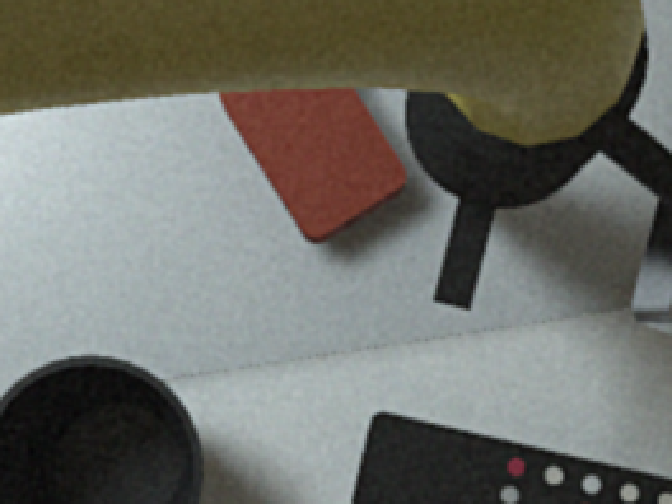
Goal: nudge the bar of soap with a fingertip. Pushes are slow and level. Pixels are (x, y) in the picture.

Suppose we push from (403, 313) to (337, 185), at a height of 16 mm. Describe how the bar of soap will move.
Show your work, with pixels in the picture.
In the picture, it goes mostly up.
The center of mass is at (312, 139).
The push's line passes through the center of mass.
Pushing up, through the center of mass, slides it with almost no turn.
Answer: It slides along with almost no turn.
